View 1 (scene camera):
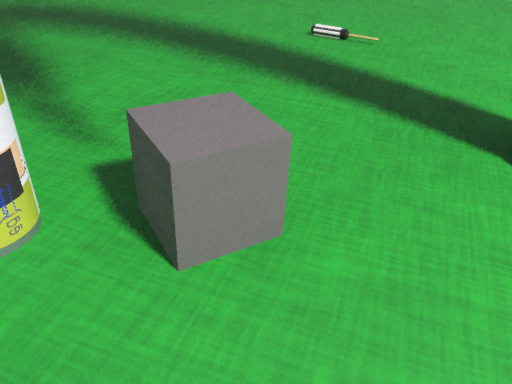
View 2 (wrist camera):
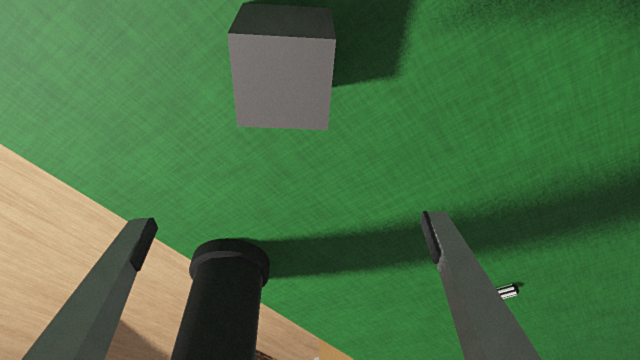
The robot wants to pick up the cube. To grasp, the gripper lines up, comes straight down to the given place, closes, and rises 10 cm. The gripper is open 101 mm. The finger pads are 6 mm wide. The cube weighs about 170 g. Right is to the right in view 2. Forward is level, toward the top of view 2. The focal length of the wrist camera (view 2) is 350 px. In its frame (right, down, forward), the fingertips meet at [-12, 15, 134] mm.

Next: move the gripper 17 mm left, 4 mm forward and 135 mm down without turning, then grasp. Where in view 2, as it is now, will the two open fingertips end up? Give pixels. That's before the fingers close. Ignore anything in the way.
[195, 65] and [347, 62]

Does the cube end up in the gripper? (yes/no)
yes
